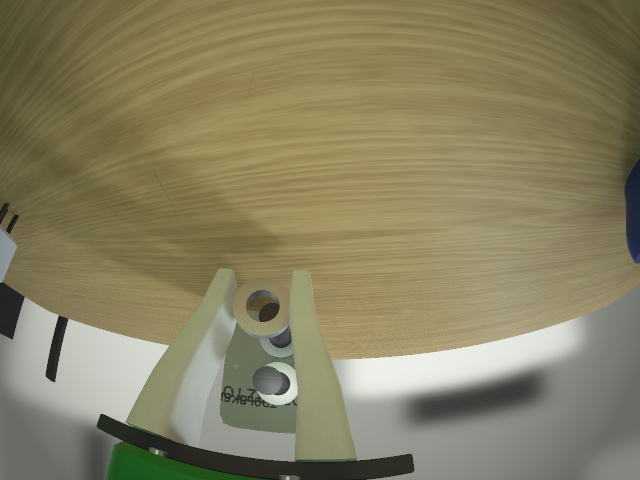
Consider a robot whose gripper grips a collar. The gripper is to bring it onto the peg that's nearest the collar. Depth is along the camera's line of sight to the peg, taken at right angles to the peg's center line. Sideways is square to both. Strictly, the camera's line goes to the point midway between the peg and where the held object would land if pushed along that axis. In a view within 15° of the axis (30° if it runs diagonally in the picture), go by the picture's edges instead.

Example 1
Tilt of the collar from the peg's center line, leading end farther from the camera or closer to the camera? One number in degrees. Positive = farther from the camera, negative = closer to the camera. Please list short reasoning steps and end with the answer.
Leading end at [263, 310]
10 mm back along its center line: [262, 303]
If it were straight, that would be at [260, 302]
The difference has a component of 0.9 px closer to the camera
At about 2.28 px/mm, that's 0.9 / 2.28 = 0.4 mm
Its rear end leans asin(0.4 / 10) = 2° that way, so its leading end points farther from the camera
Answer: +2

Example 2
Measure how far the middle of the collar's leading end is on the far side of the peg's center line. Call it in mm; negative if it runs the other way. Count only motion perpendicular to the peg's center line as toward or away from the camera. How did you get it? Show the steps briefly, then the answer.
Leading end at [263, 310], peg at [272, 315]
Gap along the axis ≈ 1.3 mm
Pushed straight on, it lands at [264, 311]
Its miss has a component of 7.4 px farther from the camera
Scale that way ≈ 2.12 px/mm
Offset = 7.4 / 2.12 = 3.5 mm
Answer: +3.5
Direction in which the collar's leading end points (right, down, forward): [-0.13, 0.56, 0.82]
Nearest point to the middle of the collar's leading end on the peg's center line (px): [272, 315]
